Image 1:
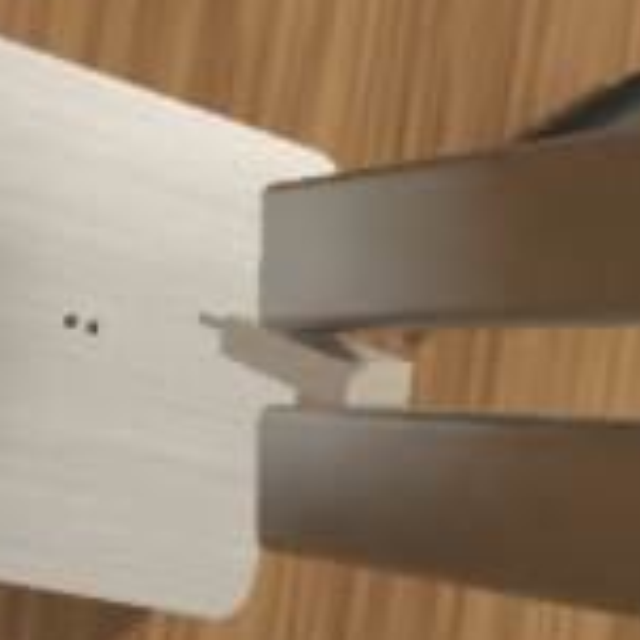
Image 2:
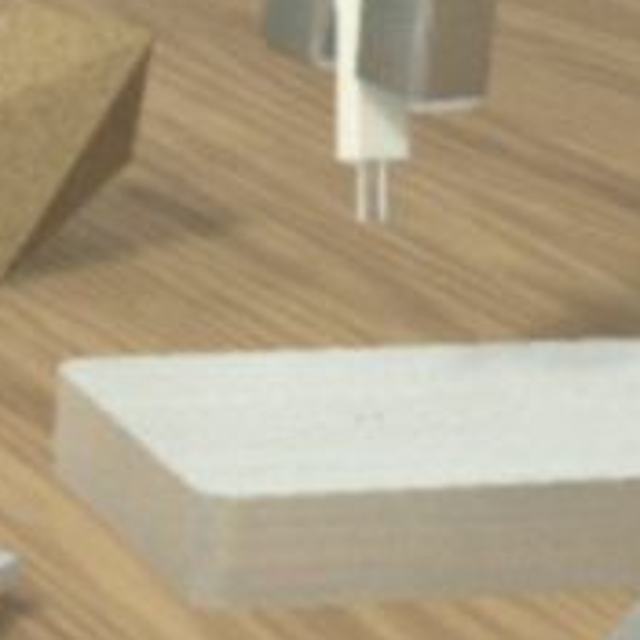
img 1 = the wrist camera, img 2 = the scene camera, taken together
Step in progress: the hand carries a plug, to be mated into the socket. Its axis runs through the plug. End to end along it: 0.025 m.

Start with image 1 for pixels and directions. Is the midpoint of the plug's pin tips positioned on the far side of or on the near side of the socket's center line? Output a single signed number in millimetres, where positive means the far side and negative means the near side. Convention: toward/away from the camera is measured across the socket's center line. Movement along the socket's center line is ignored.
2.2
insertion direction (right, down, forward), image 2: [-0.05, 0.97, 0.25]
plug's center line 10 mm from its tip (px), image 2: [372, 123]
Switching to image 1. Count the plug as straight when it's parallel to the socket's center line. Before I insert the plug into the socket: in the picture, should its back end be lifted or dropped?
Lifted
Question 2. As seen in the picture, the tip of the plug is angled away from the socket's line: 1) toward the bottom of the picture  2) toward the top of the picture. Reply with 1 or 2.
2
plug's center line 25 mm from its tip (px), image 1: [376, 386]
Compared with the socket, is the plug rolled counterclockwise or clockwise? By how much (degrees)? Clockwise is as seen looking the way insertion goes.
Hard to tell from this view: somewhere between 7° counterclockwise and 36° counterclockwise. I'd look again from closer, or from another side.
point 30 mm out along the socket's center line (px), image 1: [246, 340]
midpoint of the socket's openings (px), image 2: [368, 417]
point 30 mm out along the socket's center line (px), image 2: [388, 134]
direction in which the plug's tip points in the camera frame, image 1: [-0.45, -0.26, 0.86]
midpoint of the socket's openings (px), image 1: [82, 324]
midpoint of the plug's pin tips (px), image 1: [215, 318]
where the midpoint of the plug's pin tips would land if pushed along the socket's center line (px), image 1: [103, 310]
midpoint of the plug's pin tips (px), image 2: [373, 221]
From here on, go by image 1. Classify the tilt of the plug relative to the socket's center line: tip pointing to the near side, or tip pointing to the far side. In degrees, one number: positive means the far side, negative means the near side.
1
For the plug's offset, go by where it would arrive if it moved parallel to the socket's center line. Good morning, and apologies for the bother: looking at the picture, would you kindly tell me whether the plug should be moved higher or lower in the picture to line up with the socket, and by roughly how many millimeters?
Lower, by 1.6 mm
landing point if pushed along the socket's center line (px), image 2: [359, 423]
